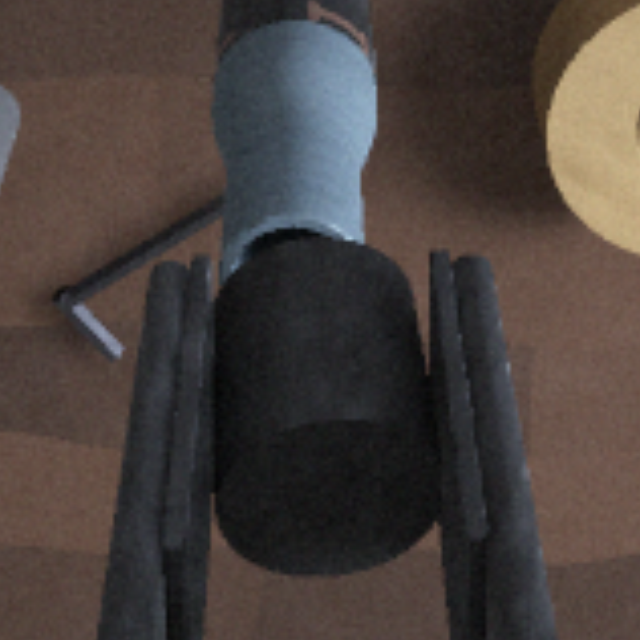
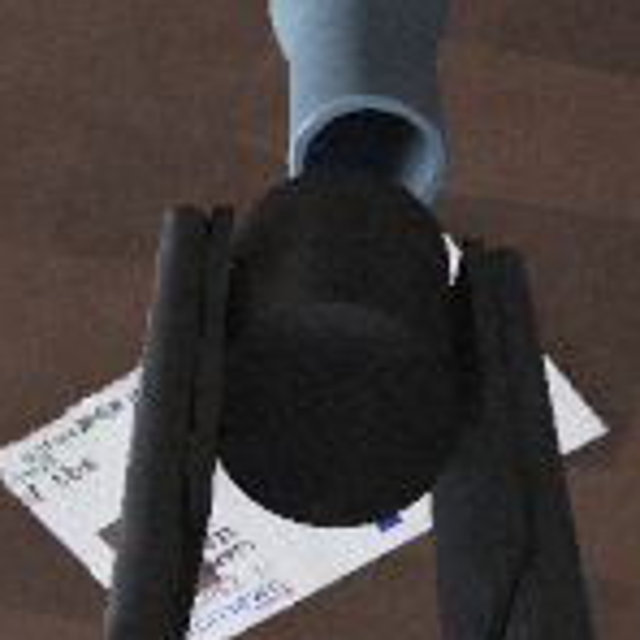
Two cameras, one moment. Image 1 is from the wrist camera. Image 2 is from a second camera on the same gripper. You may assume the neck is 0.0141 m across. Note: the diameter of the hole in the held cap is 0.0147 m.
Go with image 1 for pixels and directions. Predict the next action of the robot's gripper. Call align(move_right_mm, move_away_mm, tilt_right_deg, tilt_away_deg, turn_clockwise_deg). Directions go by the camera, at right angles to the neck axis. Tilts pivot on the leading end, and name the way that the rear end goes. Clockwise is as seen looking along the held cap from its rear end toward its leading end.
align(-1.9, 3.8, -5, -7, 0)

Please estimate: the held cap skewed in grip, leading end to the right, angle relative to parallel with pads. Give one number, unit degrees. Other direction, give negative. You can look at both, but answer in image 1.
-4.4
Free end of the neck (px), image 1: (292, 277)
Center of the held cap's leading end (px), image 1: (312, 311)
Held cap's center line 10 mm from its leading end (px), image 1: (323, 411)
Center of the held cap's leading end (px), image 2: (341, 265)
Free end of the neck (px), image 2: (368, 164)
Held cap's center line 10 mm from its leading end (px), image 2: (336, 345)
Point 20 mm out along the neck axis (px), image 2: (378, 340)
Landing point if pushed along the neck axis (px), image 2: (339, 196)
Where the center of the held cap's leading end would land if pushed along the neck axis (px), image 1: (312, 245)

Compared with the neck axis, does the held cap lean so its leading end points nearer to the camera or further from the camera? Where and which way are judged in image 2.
Further
